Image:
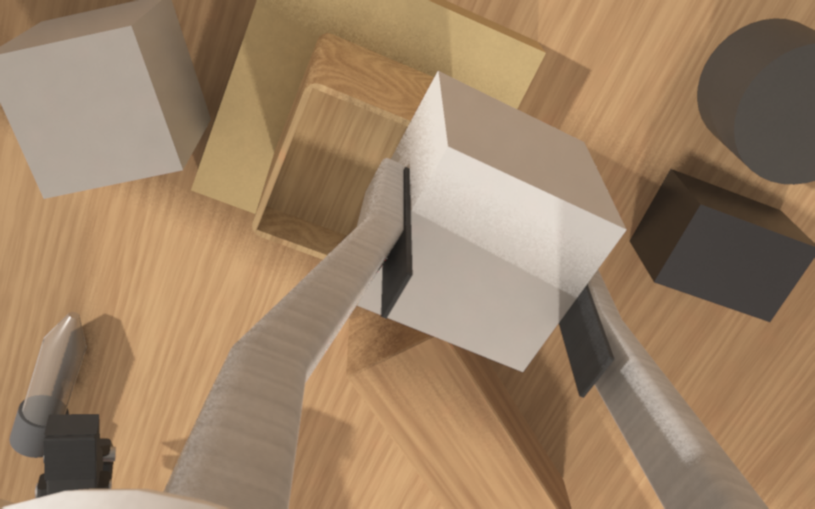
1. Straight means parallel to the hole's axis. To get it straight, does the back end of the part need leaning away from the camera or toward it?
Toward the camera
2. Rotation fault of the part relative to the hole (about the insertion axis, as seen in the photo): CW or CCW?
CW
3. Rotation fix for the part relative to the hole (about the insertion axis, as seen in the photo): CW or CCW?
CCW
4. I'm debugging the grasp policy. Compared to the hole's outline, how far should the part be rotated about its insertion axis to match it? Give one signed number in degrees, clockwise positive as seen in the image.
-3.0°
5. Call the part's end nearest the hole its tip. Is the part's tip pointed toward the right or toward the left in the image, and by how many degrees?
Toward the right, 1.7°
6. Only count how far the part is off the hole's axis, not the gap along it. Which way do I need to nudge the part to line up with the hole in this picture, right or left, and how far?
Left, 26.4 mm
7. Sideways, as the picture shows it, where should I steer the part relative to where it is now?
Further left
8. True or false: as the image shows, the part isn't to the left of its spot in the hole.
True
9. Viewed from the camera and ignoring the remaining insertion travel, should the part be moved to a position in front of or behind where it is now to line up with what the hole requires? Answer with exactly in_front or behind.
behind
